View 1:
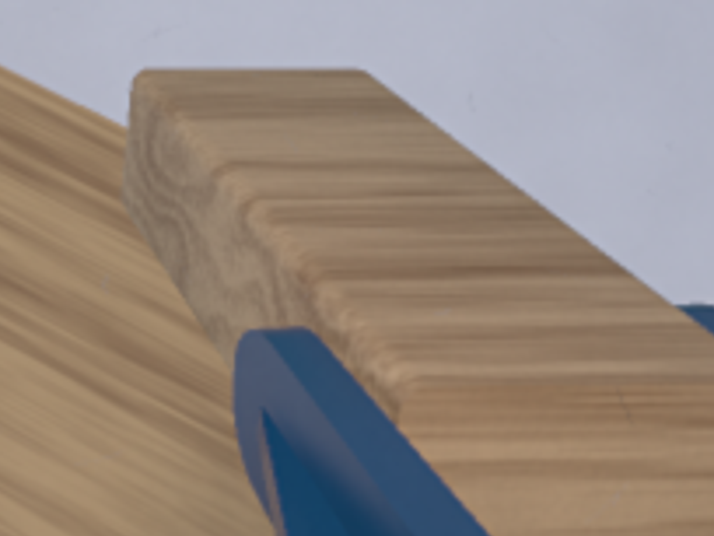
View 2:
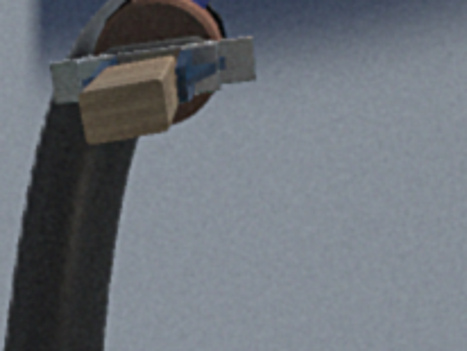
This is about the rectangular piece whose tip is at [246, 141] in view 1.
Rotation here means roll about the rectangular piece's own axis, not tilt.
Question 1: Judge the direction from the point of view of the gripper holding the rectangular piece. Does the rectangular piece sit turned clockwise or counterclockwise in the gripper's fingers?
clockwise
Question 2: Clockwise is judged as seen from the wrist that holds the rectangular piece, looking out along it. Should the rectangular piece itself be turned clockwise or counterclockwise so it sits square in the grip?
counterclockwise
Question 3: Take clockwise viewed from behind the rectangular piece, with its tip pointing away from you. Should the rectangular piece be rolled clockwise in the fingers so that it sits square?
no
